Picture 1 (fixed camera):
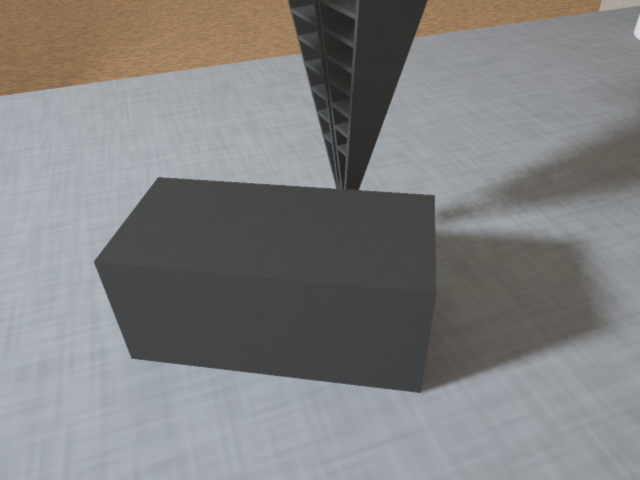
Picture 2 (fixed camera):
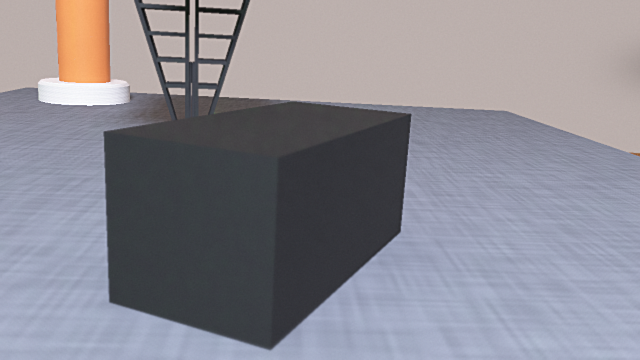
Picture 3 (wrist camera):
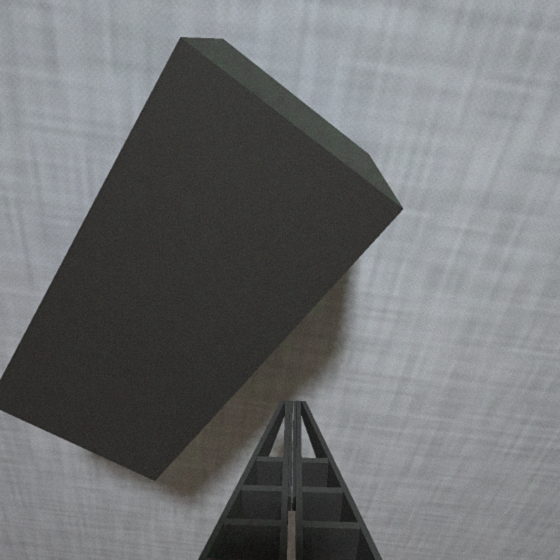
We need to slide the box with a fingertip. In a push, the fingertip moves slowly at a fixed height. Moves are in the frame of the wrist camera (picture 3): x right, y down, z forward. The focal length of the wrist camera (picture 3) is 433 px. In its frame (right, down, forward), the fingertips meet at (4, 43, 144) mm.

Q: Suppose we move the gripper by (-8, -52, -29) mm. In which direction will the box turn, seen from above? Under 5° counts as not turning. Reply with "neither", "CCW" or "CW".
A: CCW

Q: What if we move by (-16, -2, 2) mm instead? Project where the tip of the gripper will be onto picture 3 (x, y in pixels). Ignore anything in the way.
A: (244, 399)

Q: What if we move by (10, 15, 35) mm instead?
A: (314, 418)
